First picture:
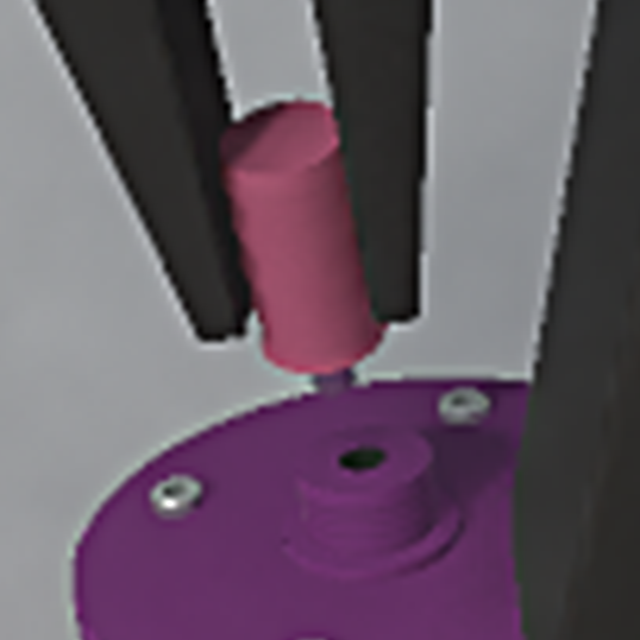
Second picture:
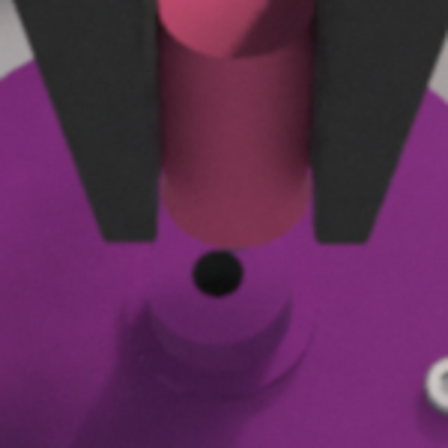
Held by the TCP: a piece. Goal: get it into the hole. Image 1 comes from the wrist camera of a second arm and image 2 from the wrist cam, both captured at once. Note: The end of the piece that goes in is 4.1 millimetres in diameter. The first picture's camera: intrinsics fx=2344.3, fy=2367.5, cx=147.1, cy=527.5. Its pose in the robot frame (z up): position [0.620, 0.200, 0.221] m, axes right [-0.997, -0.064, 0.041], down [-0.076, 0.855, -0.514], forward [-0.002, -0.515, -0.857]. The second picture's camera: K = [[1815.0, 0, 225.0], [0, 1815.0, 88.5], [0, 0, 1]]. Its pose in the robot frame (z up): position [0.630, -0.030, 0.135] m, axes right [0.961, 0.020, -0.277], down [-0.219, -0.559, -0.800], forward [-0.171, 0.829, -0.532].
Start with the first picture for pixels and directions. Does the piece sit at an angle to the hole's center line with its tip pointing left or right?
right
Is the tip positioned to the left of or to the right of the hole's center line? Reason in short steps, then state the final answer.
Tip at (334, 381), hole at (363, 458)
Gap along the axis ≈ 8.0 mm
Pushed straight in, it lands at (343, 460)
Its miss has a component of 19.6 px left
Scale that way ≈ 11.14 px/mm
Offset = 19.6 / 11.14 = 1.8 mm
=> left
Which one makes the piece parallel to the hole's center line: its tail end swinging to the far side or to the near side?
far side
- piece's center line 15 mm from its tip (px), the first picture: (305, 244)
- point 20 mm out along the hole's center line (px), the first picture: (339, 255)
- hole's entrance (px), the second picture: (217, 273)
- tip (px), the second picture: (235, 232)
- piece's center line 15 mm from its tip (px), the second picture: (236, 106)
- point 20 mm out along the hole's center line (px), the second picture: (204, 164)
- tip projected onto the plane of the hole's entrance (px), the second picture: (239, 272)
